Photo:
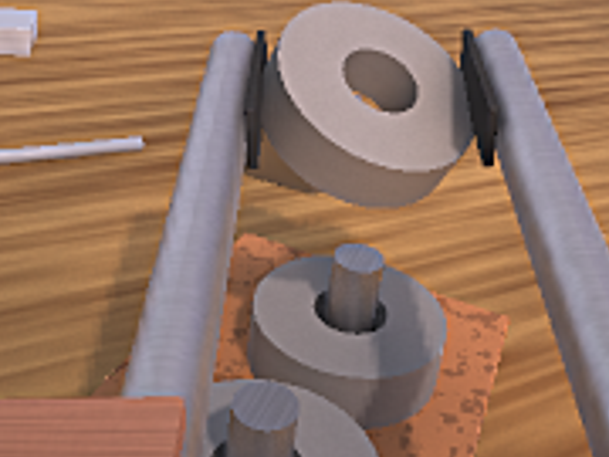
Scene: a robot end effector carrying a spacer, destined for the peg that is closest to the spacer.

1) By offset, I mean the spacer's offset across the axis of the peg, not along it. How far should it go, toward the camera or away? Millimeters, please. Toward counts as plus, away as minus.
+3 mm
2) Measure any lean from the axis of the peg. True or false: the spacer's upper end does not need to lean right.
true
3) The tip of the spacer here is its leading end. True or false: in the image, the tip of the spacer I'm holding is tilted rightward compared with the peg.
False
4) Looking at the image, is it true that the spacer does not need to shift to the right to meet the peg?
No
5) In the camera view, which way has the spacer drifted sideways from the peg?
To the left
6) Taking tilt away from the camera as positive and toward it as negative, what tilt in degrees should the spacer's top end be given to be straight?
+23°
